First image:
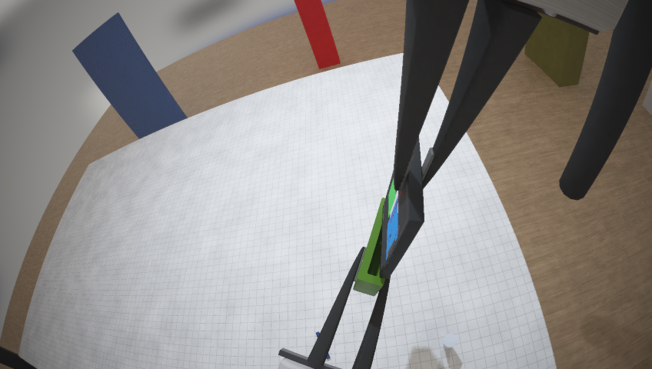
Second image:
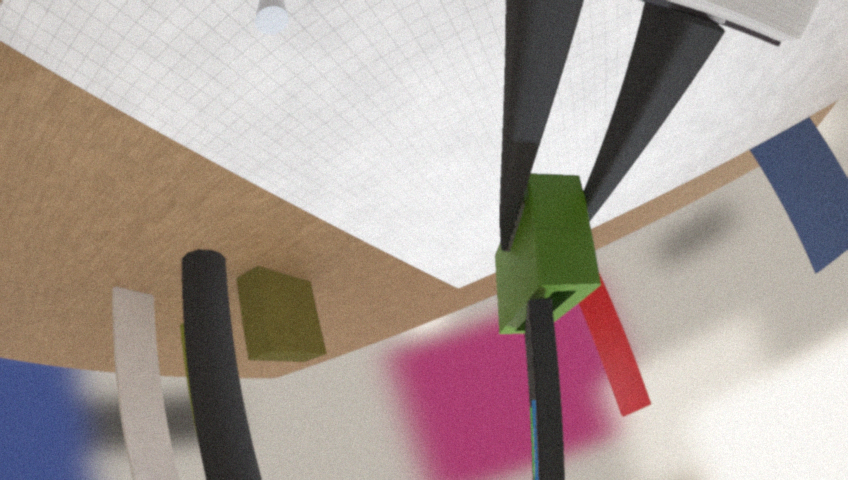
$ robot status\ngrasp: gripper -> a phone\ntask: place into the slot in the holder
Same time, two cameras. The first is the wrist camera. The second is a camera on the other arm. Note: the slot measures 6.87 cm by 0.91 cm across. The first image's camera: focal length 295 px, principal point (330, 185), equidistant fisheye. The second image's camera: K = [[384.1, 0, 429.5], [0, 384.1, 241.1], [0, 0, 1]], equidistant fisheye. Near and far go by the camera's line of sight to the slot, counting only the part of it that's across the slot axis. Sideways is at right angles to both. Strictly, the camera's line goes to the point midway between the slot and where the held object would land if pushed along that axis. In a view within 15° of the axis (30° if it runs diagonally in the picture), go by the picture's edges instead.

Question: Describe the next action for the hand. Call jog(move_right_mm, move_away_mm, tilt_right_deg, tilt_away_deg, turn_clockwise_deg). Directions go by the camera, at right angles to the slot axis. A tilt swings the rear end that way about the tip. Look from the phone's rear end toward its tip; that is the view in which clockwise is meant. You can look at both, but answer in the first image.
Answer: jog(-3.2, 1.4, 1, 0, 12)

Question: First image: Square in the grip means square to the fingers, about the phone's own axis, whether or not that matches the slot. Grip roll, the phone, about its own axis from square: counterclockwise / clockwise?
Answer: Clockwise
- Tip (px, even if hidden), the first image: (386, 240)
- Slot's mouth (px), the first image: (382, 239)
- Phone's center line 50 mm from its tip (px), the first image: (396, 214)
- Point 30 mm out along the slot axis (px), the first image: (389, 224)
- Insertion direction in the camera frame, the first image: [-0.01, 0.53, 0.84]
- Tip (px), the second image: (535, 319)
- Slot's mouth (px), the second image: (540, 314)
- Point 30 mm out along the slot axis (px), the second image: (545, 383)
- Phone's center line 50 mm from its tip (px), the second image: (544, 436)
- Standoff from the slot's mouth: 2.4 mm
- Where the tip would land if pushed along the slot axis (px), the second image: (535, 313)
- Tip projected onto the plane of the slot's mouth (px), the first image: (385, 241)

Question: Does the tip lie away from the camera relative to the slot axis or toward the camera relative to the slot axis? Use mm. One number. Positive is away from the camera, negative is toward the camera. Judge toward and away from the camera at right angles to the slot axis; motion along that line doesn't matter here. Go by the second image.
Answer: -2.6

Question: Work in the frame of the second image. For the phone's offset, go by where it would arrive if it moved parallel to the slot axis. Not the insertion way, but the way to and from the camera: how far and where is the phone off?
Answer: 2.6 mm too close to the camera

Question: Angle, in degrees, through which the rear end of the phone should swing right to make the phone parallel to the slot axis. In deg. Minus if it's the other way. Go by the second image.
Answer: -1
